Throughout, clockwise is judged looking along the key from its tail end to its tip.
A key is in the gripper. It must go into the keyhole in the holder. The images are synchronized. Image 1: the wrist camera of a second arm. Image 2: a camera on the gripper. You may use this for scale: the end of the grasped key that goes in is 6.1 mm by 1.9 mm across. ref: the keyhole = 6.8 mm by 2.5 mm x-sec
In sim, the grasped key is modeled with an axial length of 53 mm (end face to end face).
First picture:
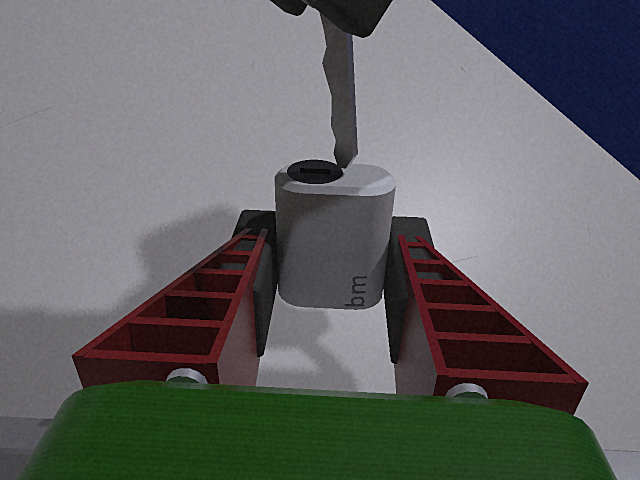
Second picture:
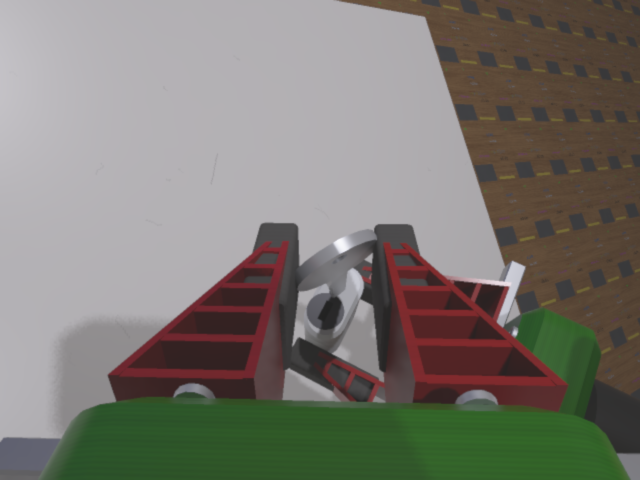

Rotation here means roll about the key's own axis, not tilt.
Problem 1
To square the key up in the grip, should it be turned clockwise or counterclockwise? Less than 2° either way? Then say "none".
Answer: Clockwise
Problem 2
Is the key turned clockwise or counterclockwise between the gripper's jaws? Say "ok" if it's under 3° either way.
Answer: Counterclockwise
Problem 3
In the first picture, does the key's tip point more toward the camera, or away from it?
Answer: Away
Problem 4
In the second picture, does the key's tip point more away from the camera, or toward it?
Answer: Away
